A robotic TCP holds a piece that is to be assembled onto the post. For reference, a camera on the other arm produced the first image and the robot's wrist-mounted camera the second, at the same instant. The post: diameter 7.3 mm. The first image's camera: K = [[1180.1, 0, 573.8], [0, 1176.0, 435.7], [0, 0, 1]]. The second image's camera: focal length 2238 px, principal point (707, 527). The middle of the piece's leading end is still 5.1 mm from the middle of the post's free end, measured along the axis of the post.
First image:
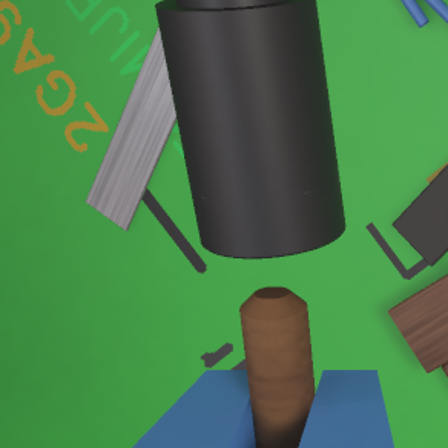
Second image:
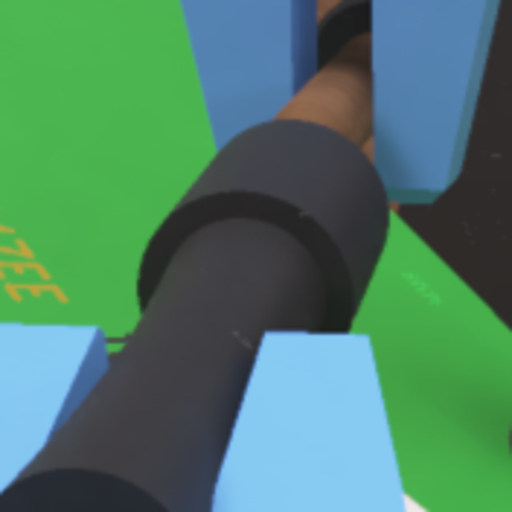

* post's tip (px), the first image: (272, 292)
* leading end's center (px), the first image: (274, 235)
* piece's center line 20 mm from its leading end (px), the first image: (244, 47)
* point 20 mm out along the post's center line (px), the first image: (252, 106)
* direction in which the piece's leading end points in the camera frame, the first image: [0.03, 0.88, 0.47]
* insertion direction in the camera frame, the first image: [-0.02, 0.88, 0.47]
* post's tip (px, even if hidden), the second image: (305, 148)
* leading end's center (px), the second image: (295, 212)
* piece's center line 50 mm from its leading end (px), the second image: (177, 412)
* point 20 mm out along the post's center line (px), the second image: (254, 207)
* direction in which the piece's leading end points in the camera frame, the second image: [-0.02, -0.38, 0.93]
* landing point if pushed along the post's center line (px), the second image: (307, 197)
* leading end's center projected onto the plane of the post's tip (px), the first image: (279, 279)

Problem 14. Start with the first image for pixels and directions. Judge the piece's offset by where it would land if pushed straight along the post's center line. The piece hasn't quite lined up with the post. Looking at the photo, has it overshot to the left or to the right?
It has overshot to the right.

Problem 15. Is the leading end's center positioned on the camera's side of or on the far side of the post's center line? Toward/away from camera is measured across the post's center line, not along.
far side
